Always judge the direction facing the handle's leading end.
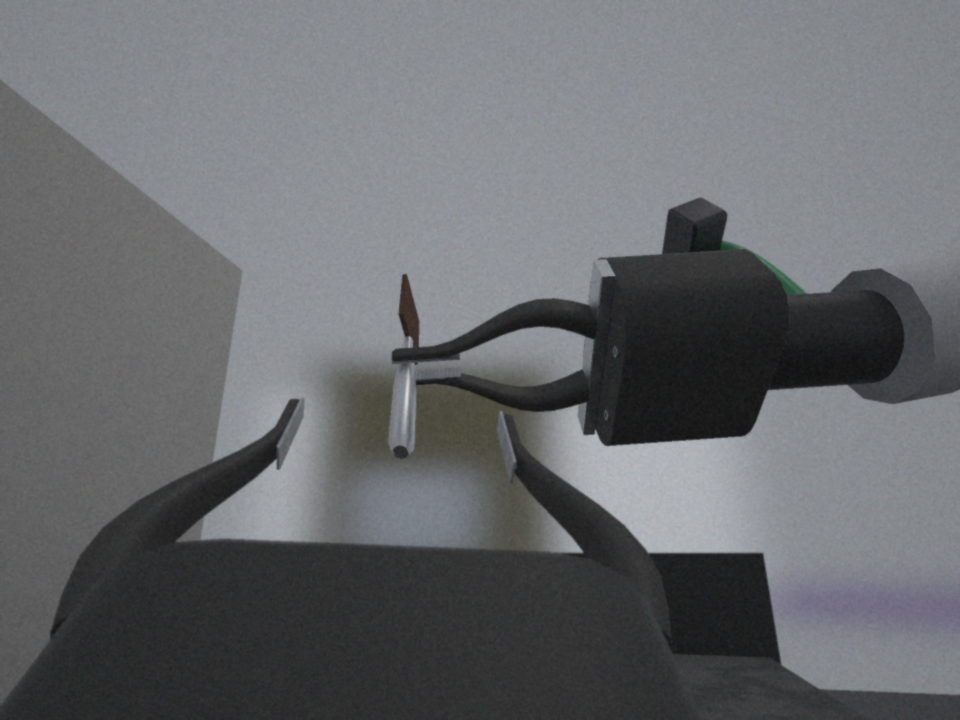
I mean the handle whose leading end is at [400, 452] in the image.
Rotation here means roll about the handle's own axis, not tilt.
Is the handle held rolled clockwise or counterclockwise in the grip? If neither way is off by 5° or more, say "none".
Counterclockwise
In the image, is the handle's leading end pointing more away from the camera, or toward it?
Toward
